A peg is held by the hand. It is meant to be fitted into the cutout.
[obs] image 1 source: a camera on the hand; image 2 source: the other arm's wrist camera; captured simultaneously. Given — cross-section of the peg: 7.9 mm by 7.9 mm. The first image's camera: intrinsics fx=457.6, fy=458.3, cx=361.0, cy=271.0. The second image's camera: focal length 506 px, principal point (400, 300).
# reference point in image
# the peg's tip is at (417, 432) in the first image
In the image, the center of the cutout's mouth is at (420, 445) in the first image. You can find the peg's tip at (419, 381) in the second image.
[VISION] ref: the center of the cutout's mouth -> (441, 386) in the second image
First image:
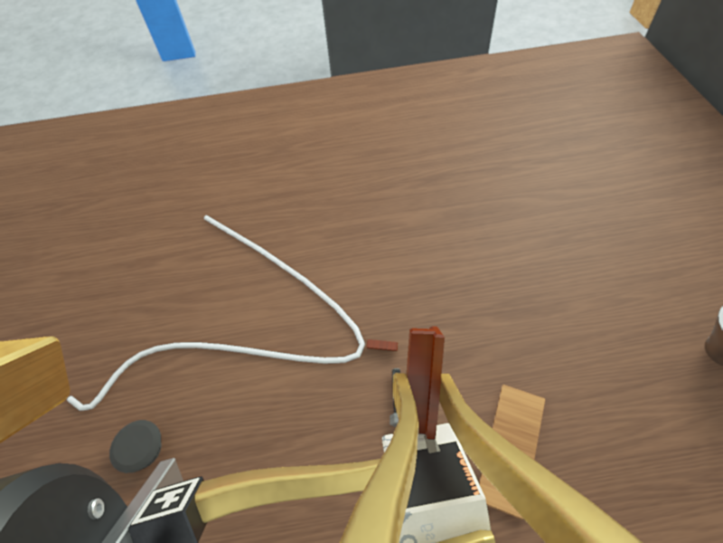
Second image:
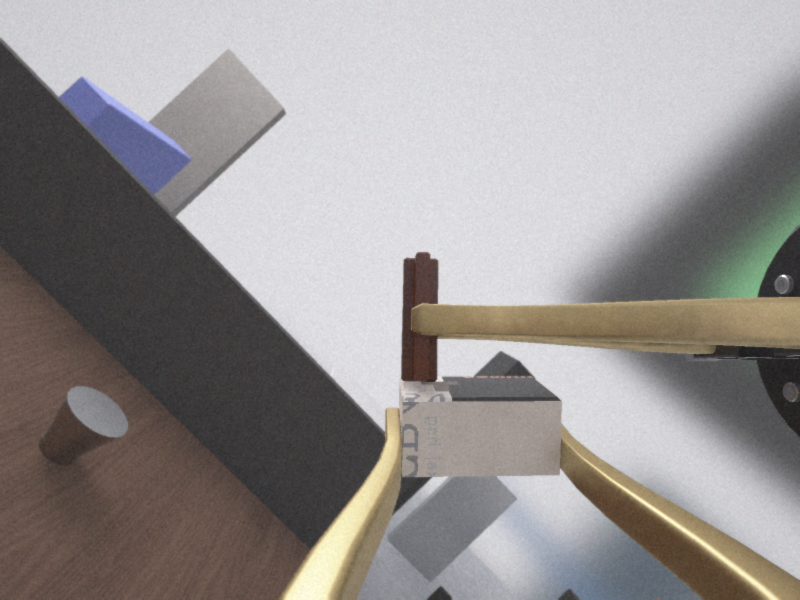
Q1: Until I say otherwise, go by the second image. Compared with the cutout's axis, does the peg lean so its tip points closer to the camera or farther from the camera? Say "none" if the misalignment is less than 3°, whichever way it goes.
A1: closer

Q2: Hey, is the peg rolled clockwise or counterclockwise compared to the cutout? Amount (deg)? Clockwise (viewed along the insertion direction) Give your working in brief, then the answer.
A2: Across its tip, its midline runs from (403, 381) to (435, 381)
Matched to the cutout, that would run from (403, 381) to (435, 381)
So it's rolled about 0°
So: 0°

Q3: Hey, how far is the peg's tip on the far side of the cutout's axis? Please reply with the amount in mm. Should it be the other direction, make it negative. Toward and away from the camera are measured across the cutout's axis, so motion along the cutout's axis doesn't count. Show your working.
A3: The second image: tip at (419, 381), cutout at (441, 386)
The first image: tip at (417, 432), cutout at (420, 445)
Let g be the gap along the axis, d the offset away from the second image's camera, and s the offset to the right in the second image
s ≈ -4.7 mm
In the second image it looks 0.9 mm out along the axis: 0.97 g + 0.25 d + 0.01 s = 0.9
In the first image it looks -0.1 mm across the axis (right is positive): 1.0 d - 0.04 s = -0.1
Solving: g = 1.1 mm, d = -0.3 mm
So: -0.3
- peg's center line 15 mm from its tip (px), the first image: (422, 378)
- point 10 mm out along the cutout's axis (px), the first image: (414, 408)
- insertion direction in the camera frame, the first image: [0.19, 0.97, 0.15]
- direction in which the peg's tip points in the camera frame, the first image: [-0.05, 0.98, 0.17]
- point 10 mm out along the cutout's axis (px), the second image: (442, 340)
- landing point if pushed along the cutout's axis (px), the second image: (419, 386)
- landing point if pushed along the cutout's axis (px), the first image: (418, 435)
